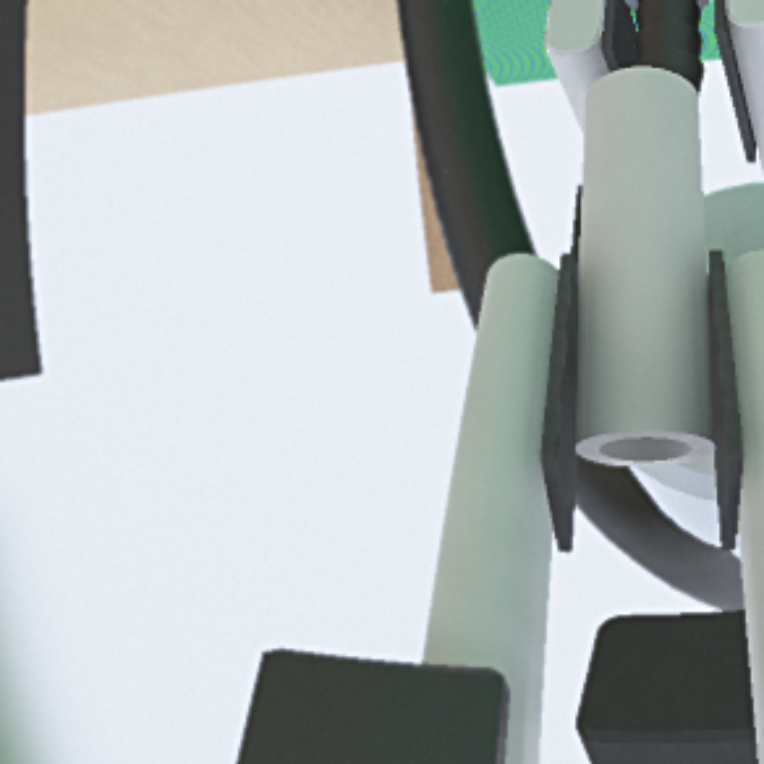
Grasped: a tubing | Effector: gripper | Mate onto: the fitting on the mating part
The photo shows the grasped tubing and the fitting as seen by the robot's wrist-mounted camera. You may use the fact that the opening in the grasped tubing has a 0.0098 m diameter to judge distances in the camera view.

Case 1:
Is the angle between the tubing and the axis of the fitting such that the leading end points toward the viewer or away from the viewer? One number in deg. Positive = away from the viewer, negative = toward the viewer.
0

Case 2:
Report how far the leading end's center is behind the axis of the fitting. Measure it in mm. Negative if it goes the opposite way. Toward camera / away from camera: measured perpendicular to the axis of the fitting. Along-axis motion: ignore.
0

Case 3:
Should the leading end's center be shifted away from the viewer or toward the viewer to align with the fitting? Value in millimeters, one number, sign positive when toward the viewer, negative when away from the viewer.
0
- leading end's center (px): (641, 100)
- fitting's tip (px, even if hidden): (670, 99)
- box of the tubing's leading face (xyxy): [585, 65, 698, 133]
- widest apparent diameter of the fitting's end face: 56 px
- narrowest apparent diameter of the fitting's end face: 34 px
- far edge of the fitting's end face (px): (670, 116)
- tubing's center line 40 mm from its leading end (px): (644, 399)

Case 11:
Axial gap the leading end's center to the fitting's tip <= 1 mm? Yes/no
yes
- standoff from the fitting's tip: 0 mm
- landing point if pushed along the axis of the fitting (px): (641, 100)
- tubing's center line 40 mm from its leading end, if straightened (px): (644, 399)
